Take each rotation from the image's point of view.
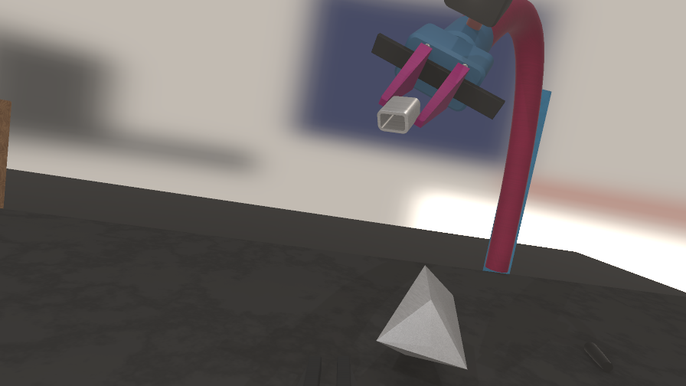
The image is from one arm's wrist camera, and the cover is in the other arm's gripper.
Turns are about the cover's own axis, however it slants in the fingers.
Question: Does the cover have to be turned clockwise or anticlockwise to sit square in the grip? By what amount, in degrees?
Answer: 25° clockwise

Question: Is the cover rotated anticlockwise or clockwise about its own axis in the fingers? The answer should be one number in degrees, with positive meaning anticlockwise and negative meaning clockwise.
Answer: 25
